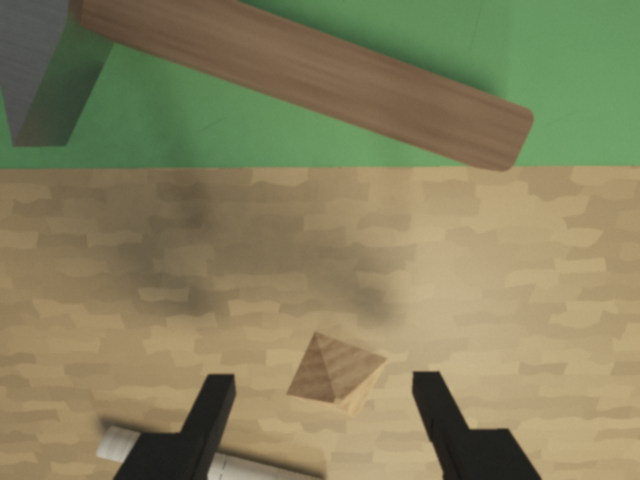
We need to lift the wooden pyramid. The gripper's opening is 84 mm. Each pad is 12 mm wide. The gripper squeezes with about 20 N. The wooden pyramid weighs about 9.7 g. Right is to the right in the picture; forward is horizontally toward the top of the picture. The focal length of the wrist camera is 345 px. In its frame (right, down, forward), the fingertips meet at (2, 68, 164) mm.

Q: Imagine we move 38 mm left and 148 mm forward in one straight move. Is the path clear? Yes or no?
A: Yes

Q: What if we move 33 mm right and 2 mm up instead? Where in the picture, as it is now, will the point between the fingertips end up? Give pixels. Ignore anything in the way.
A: (394, 385)

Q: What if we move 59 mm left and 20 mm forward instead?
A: (196, 345)

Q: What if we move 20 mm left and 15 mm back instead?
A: (282, 409)
